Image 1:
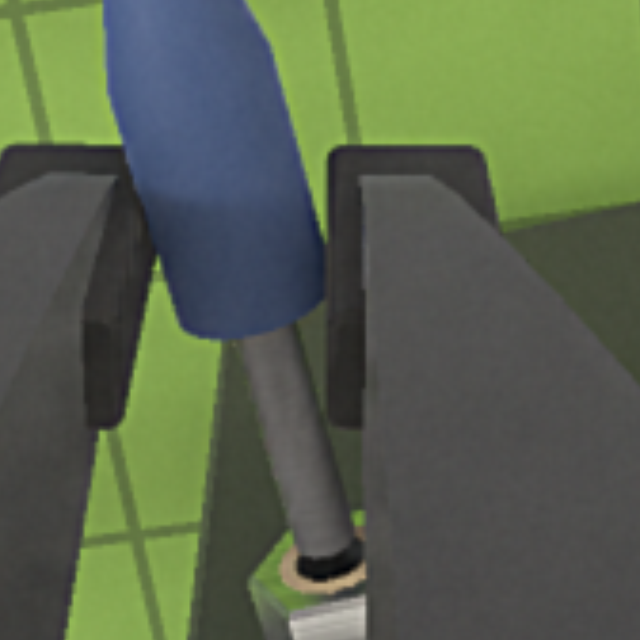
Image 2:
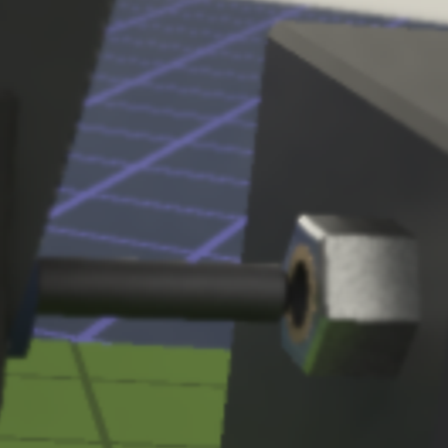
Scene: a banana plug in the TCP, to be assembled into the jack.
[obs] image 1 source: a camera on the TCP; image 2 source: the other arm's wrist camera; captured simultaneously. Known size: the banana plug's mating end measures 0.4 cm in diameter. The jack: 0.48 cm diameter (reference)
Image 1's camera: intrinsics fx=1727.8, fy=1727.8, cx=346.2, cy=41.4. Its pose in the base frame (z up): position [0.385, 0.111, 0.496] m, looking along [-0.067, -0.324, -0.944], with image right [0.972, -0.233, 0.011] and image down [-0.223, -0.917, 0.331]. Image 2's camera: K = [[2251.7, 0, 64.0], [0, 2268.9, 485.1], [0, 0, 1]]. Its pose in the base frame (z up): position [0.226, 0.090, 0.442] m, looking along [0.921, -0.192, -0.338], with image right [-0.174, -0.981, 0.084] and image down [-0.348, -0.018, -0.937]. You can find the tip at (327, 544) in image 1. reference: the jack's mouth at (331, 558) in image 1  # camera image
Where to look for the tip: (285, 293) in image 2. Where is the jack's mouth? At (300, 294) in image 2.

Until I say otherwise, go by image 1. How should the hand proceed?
It's lined up and straight, so guide it straight in.
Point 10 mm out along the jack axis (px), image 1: (293, 425)
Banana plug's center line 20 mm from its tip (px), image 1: (247, 267)
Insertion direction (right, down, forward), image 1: [0.23, 0.92, 0.32]
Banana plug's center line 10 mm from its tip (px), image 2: (141, 289)
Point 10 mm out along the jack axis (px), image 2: (156, 289)
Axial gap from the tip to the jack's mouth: 1.1 mm
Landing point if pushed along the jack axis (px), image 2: (300, 294)
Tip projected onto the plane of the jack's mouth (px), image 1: (331, 558)
